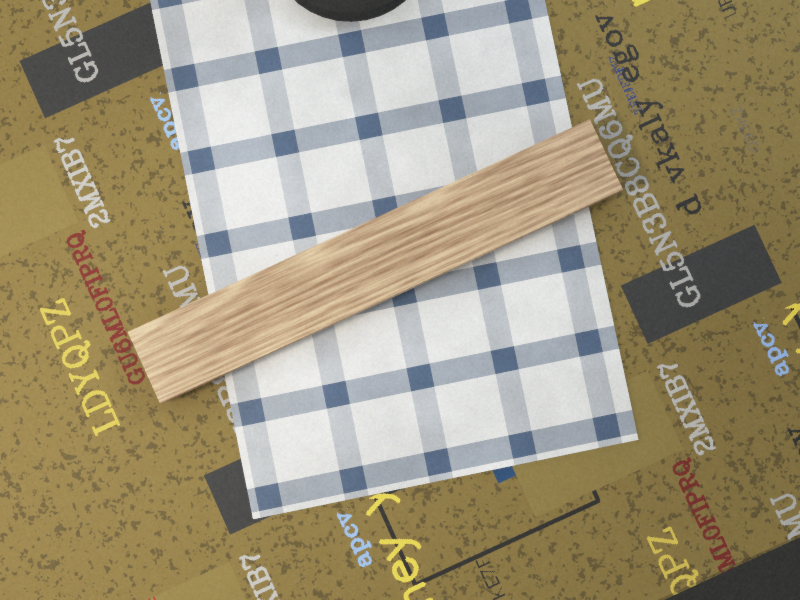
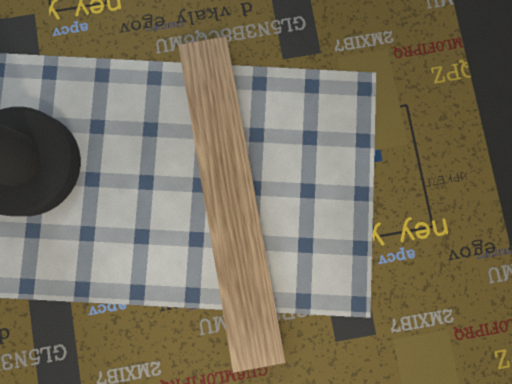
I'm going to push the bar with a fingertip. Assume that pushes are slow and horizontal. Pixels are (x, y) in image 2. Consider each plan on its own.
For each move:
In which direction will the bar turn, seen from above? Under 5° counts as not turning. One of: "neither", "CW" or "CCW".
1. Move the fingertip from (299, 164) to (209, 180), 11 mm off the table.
CCW
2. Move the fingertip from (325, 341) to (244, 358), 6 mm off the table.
CW
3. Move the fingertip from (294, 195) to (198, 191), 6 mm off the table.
CCW
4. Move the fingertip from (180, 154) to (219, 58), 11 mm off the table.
CW
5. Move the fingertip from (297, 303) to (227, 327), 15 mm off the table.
CW
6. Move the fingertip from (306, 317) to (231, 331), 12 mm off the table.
CW
